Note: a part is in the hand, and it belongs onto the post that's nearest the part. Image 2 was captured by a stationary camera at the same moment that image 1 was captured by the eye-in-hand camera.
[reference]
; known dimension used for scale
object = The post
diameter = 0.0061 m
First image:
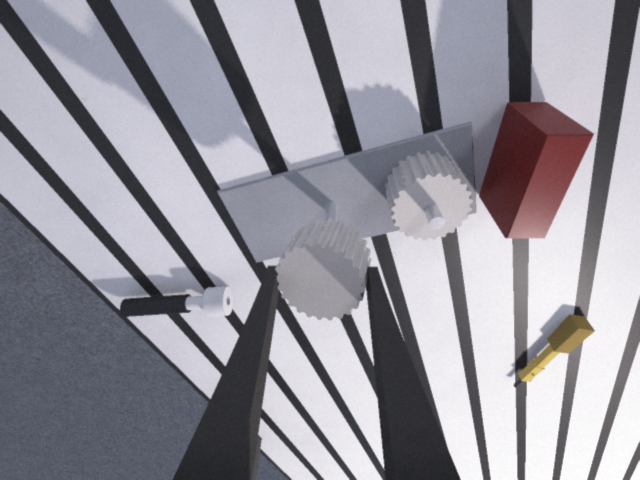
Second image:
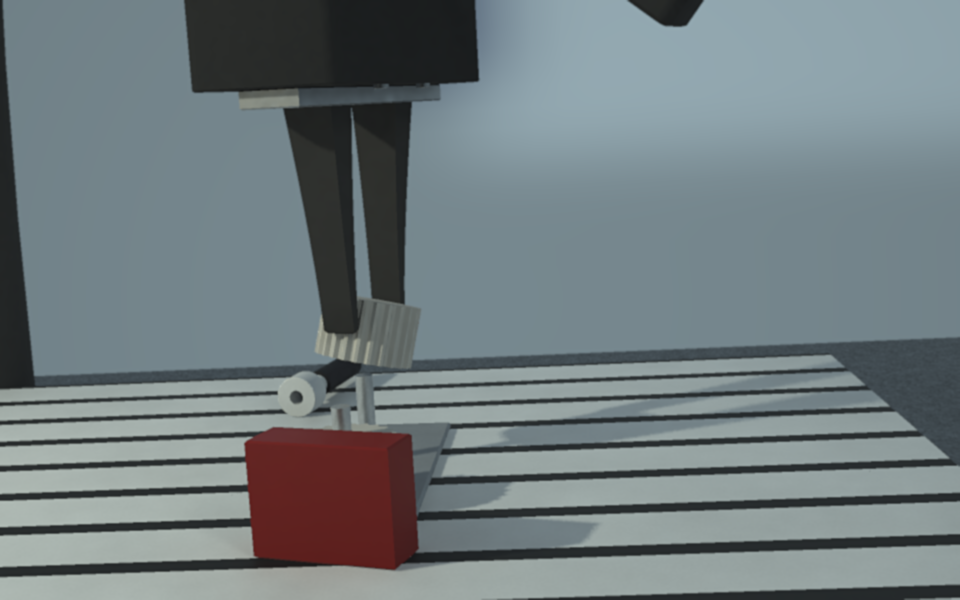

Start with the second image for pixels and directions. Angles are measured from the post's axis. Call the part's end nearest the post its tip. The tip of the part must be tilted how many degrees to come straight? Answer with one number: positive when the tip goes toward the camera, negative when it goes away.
-7°
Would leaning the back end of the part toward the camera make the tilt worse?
No
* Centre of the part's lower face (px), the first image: (330, 255)
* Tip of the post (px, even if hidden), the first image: (330, 247)
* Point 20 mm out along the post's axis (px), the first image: (330, 280)
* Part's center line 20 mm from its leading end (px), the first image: (319, 282)
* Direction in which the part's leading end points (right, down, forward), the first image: [0.23, -0.46, 0.86]
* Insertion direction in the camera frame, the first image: [0.02, -0.61, 0.79]
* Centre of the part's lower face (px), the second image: (363, 359)
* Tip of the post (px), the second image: (363, 374)
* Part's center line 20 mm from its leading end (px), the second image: (373, 302)
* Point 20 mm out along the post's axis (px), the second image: (359, 318)
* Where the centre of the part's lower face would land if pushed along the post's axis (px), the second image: (364, 374)
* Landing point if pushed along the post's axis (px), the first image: (330, 246)
